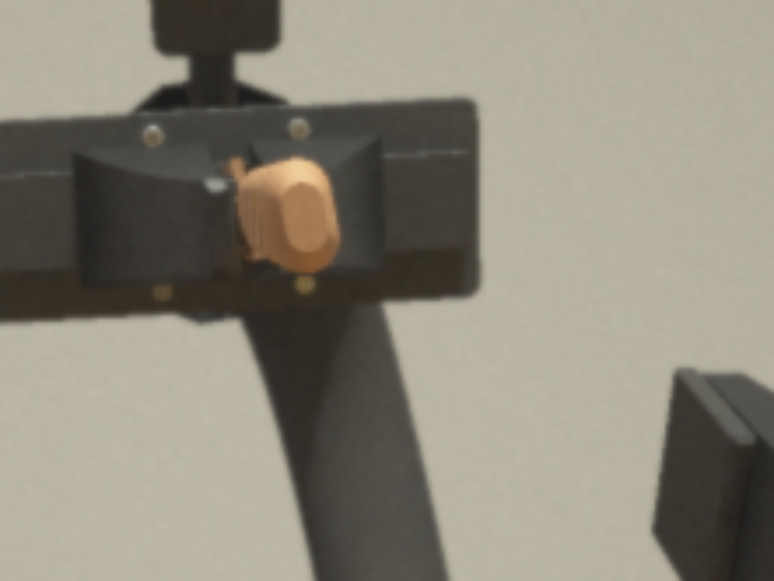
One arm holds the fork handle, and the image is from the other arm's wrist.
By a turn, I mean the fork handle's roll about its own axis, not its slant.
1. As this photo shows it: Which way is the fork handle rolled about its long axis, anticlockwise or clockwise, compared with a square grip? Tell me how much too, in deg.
anticlockwise, 9°

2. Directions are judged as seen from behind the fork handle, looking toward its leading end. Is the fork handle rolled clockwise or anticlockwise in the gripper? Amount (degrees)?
clockwise, 9°

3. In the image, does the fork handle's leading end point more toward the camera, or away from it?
toward

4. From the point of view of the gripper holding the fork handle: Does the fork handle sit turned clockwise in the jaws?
yes
